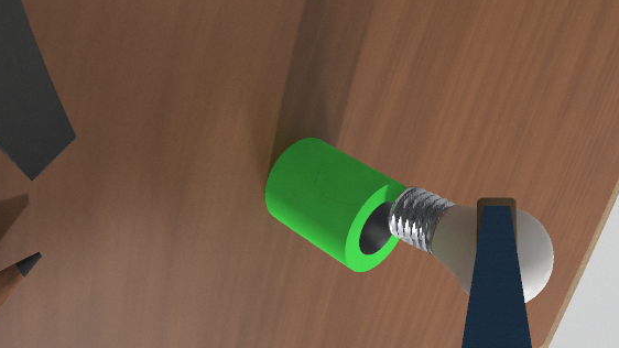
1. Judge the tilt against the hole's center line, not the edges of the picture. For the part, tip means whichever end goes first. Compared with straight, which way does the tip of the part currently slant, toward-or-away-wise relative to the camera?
Away from the camera
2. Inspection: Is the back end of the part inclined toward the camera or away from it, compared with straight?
The back end is inclined 4.6° toward the camera.
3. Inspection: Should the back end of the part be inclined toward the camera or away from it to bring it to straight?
The back end should be inclined 4.6° away from the camera.
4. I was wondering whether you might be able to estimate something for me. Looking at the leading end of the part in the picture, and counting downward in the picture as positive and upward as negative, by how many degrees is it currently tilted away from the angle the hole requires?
+2.8°
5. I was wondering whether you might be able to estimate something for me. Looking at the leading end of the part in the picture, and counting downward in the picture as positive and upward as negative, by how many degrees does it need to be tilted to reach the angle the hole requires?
-2.8°
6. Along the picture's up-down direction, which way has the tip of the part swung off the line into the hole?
Downward
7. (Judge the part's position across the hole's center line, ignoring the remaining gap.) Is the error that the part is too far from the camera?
Yes
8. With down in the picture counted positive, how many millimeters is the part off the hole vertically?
-7.0 mm
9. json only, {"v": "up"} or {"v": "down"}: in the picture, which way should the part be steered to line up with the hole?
{"v": "down"}
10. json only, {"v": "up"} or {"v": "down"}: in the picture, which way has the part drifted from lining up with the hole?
{"v": "up"}
